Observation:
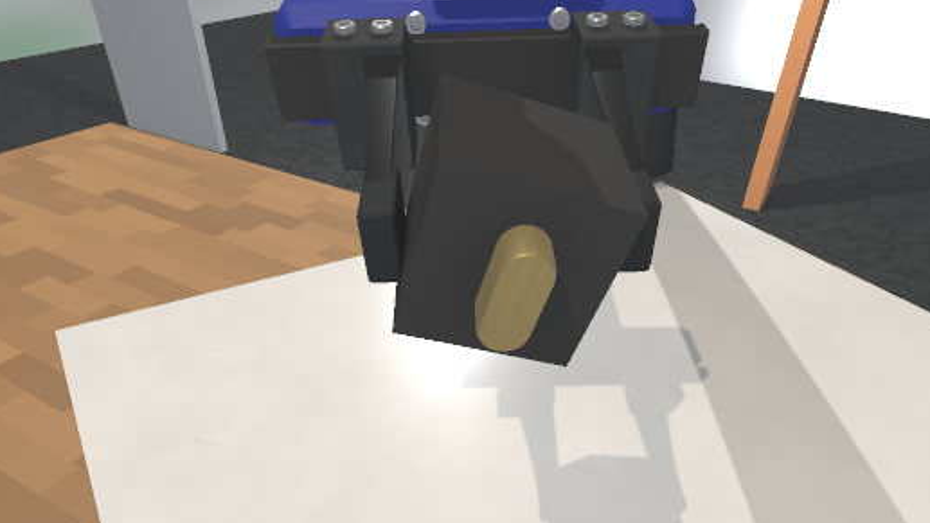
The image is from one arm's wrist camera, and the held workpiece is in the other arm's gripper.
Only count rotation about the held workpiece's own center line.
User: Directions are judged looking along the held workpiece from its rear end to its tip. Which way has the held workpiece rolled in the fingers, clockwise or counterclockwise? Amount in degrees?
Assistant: 18.5 deg counterclockwise
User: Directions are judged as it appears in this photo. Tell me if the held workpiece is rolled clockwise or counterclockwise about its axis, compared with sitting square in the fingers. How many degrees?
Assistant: 18.5 deg clockwise
